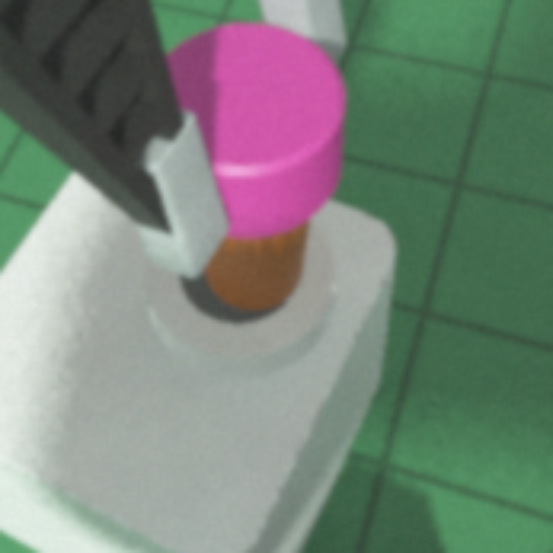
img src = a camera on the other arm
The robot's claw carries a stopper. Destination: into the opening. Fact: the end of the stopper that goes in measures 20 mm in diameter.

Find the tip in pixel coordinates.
[254, 266]
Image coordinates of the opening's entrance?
[238, 270]
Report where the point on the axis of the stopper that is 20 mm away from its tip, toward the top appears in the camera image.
[250, 200]
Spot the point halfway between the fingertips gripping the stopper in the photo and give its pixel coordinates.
[255, 146]
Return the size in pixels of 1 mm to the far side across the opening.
5.0
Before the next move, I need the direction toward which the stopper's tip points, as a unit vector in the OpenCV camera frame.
[0.08, 0.63, 0.77]
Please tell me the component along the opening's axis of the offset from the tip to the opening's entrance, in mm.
0.2
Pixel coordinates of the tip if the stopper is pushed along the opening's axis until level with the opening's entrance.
[254, 267]
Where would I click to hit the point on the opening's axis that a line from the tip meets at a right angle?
[238, 269]
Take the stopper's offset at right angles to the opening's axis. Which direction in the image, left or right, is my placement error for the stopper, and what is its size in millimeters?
Right, 2.7 mm
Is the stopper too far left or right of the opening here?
right
